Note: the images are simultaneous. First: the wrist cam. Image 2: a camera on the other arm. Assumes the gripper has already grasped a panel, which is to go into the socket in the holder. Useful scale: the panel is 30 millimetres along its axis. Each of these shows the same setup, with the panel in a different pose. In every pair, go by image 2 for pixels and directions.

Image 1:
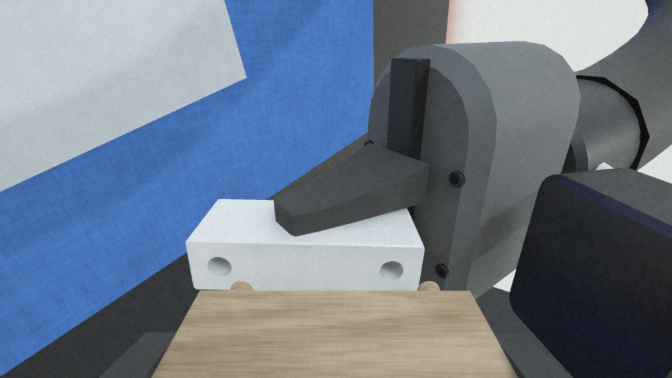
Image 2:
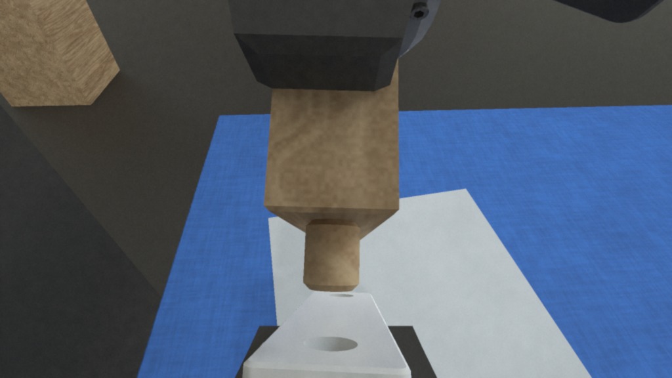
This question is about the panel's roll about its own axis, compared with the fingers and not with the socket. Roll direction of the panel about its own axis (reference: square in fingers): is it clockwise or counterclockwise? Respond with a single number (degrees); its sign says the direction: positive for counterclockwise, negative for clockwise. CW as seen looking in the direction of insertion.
0.0
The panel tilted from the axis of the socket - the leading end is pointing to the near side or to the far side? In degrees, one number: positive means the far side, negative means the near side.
0.0
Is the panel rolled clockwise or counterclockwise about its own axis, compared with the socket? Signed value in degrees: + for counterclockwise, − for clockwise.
1.6
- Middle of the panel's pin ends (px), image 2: [335, 274]
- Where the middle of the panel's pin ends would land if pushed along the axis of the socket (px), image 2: [333, 318]

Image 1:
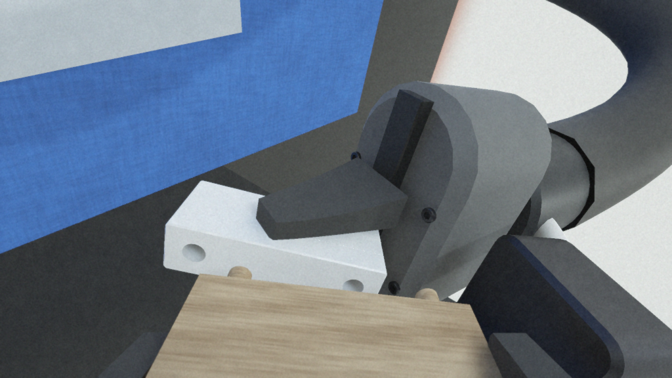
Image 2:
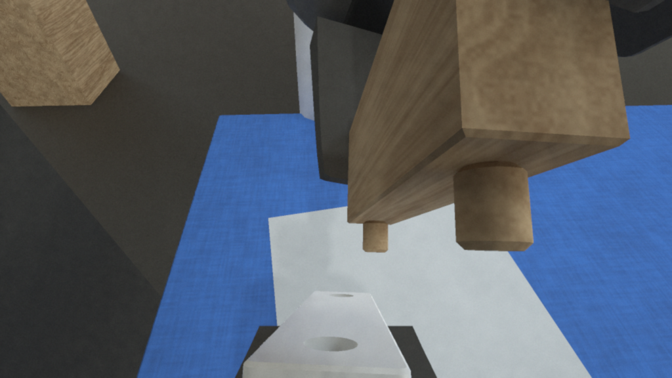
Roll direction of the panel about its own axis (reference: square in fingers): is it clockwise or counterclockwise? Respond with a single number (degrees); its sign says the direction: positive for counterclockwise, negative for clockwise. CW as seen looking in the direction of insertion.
-8.8
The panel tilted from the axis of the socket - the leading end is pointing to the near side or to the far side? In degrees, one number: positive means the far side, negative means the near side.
0.0
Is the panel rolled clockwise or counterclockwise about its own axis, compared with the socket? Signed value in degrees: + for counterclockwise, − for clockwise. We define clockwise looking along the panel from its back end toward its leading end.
7.3
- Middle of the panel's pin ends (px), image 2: [406, 251]
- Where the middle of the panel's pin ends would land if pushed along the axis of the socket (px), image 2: [407, 330]
